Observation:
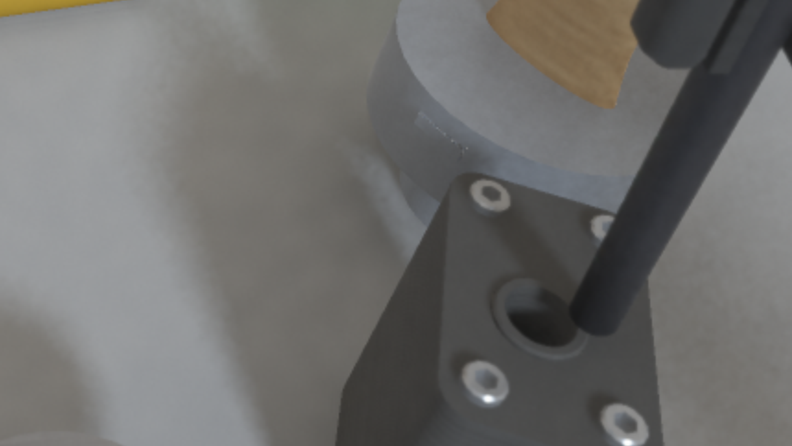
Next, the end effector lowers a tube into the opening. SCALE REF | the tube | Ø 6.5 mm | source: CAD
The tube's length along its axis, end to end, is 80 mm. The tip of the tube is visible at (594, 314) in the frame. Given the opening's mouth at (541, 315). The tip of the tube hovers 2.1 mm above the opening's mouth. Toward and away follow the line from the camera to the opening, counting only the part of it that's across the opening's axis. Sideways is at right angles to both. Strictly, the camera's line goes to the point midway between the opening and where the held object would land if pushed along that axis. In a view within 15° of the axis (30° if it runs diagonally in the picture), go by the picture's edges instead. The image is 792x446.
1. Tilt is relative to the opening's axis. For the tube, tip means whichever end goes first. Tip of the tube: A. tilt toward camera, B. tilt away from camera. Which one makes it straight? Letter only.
A
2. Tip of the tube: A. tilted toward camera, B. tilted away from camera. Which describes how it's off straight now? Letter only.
B
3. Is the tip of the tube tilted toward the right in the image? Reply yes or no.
yes
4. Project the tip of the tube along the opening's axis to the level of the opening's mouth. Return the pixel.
(587, 324)
